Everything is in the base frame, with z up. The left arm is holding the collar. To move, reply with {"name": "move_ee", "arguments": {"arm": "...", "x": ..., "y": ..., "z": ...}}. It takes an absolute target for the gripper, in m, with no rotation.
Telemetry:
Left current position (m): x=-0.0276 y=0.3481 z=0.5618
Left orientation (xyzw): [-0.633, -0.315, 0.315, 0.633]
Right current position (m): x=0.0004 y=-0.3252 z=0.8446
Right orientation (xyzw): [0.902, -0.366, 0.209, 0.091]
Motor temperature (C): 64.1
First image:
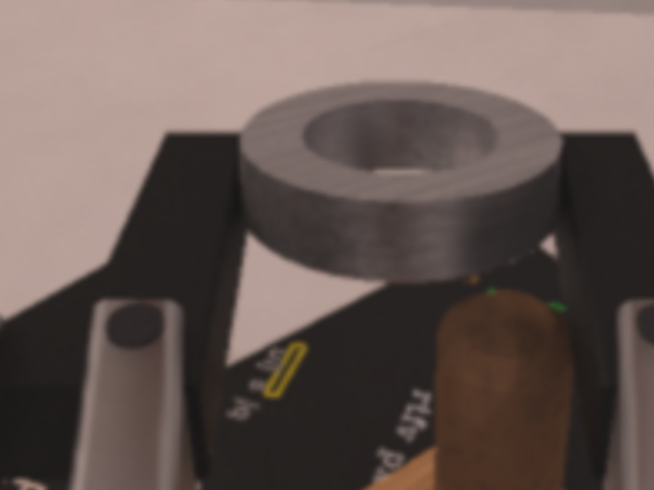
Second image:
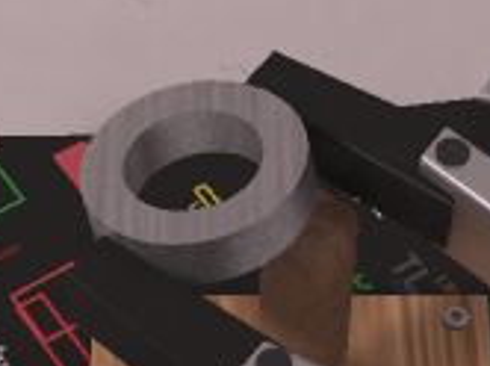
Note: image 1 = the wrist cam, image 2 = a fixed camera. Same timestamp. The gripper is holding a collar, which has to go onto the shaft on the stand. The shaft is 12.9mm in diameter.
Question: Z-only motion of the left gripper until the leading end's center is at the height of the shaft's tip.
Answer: {"name": "move_ee", "arguments": {"arm": "left", "x": -0.0276, "y": 0.3481, "z": 0.5569}}
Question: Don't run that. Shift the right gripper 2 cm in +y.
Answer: {"name": "move_ee", "arguments": {"arm": "right", "x": 0.0004, "y": -0.3052, "z": 0.8446}}
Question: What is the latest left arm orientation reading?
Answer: [-0.633, -0.315, 0.315, 0.633]
